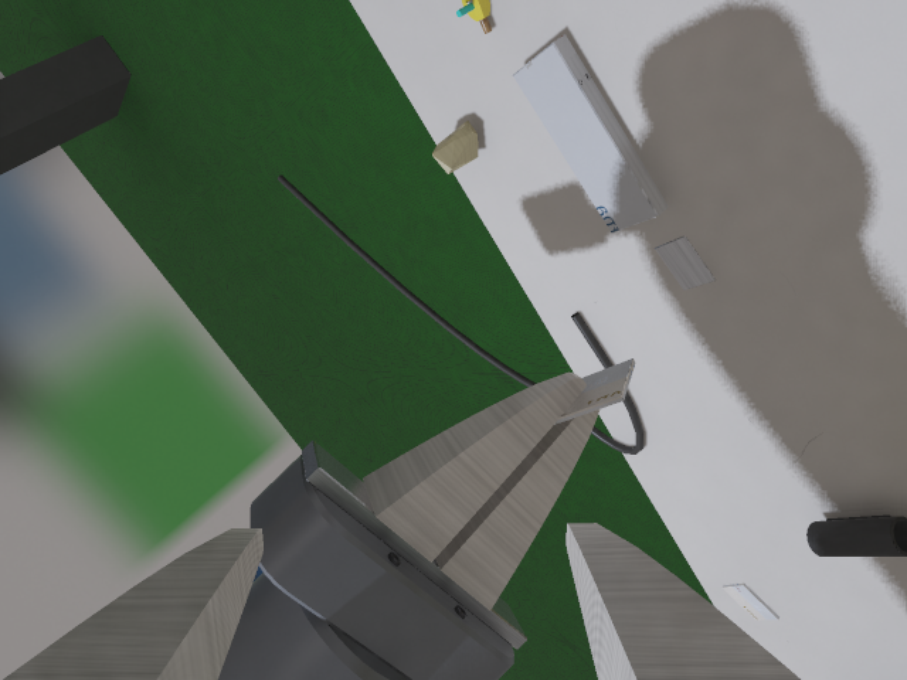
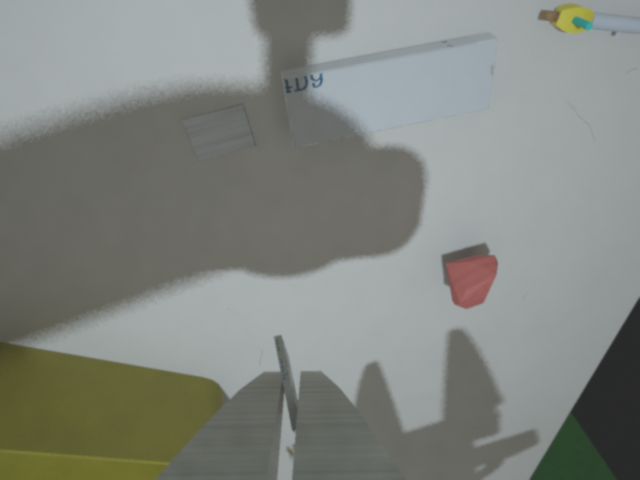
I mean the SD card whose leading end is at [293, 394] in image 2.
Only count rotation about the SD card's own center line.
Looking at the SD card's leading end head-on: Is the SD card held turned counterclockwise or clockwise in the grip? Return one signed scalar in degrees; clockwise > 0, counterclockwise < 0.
+12
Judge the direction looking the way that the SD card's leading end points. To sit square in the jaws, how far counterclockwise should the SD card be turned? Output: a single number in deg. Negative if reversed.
-12
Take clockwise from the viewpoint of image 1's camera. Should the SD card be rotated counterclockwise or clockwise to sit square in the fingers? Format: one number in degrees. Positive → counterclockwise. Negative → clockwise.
+12
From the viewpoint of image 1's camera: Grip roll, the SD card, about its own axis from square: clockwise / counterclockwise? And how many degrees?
clockwise, 12°
